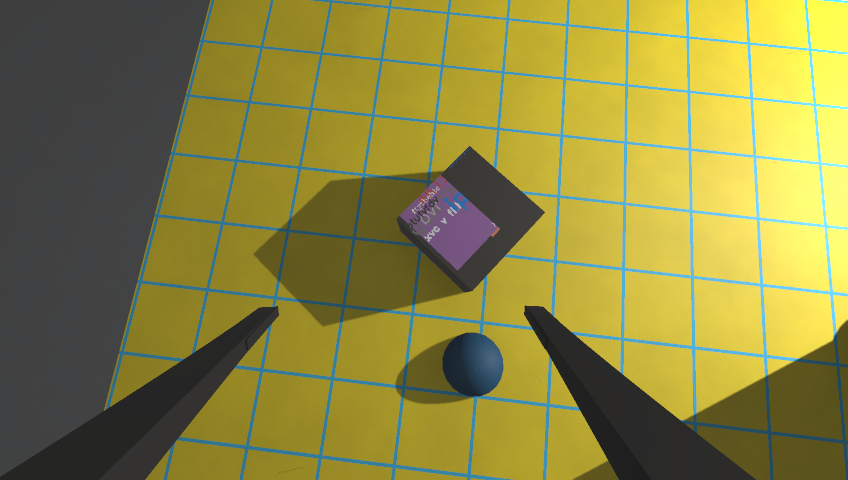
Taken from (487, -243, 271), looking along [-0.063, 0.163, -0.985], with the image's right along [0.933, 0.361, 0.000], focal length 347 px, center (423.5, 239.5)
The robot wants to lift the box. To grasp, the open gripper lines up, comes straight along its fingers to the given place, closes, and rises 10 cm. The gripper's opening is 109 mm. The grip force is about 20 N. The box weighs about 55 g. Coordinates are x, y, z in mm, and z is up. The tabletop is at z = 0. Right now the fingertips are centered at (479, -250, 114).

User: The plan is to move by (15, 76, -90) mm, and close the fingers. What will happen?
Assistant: It's held firmly, and lifts cleanly.

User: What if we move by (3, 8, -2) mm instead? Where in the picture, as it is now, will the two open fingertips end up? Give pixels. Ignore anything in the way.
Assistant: (294, 295) and (535, 295)

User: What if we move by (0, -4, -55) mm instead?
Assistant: (313, 314) and (496, 314)

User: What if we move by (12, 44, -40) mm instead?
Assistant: (358, 243) and (547, 243)

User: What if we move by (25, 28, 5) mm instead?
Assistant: (353, 271) and (601, 270)

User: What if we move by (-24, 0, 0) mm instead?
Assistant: (230, 290) and (473, 290)

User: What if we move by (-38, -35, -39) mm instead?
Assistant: (216, 344) and (416, 343)

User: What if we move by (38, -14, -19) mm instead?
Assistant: (352, 365) and (578, 364)

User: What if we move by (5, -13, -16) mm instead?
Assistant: (290, 338) and (517, 338)
